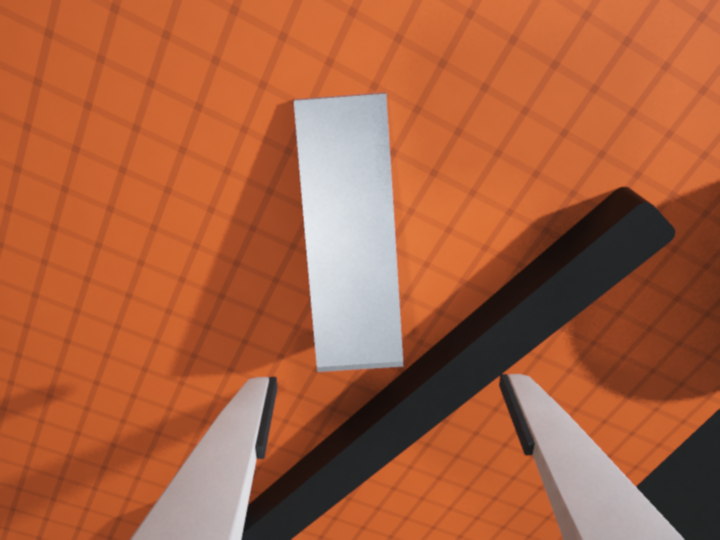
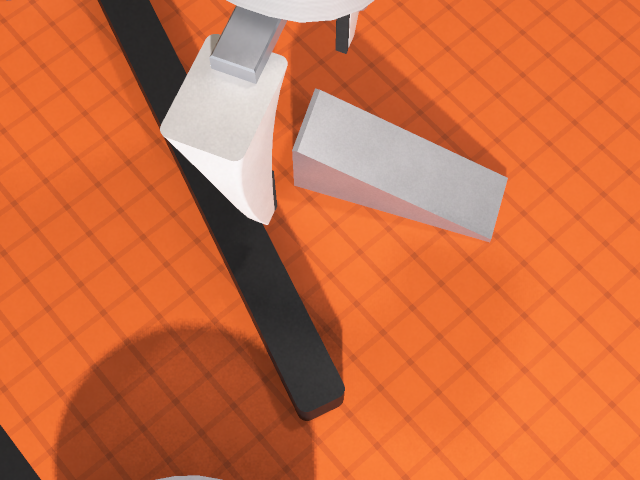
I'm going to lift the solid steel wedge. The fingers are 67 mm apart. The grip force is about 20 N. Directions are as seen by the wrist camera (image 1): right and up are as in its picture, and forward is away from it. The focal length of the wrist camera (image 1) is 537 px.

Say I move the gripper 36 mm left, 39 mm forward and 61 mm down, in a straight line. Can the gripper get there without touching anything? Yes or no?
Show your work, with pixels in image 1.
Path of the gripper's tip: [388, 380] to [286, 520]
Height above the table: 42 mm to 35 mm
Nothing is in the way.
Answer: Yes

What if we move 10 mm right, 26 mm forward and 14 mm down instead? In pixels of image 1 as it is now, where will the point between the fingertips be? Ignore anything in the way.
[412, 403]

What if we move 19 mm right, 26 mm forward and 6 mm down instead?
[439, 383]

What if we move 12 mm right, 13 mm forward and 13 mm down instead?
[422, 410]

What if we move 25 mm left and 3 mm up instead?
[307, 368]
